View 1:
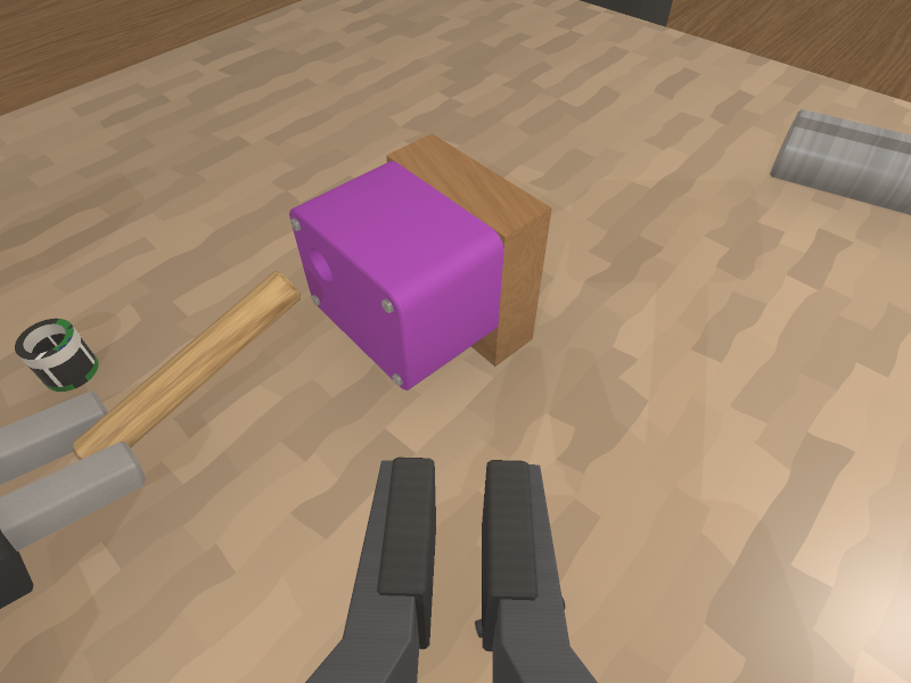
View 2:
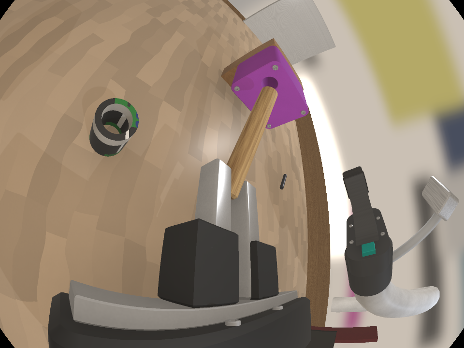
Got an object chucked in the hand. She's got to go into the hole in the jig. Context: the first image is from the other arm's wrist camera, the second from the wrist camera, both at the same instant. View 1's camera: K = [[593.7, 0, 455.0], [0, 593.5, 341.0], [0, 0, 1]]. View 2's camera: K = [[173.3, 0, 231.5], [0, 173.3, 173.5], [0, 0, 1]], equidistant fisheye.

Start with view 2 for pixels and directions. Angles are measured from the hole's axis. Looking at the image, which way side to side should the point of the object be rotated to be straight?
Left

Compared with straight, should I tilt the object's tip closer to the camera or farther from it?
Farther from the camera.

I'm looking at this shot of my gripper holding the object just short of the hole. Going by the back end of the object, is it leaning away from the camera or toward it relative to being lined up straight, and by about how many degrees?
Away from the camera, 9°
